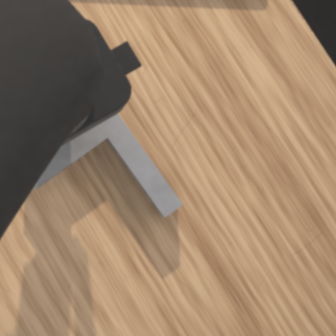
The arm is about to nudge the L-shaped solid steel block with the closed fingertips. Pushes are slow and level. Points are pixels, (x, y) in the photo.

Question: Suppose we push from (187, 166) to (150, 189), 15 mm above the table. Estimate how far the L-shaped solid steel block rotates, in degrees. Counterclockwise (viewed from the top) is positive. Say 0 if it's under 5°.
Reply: -16

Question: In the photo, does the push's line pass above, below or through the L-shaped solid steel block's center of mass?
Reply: Below it
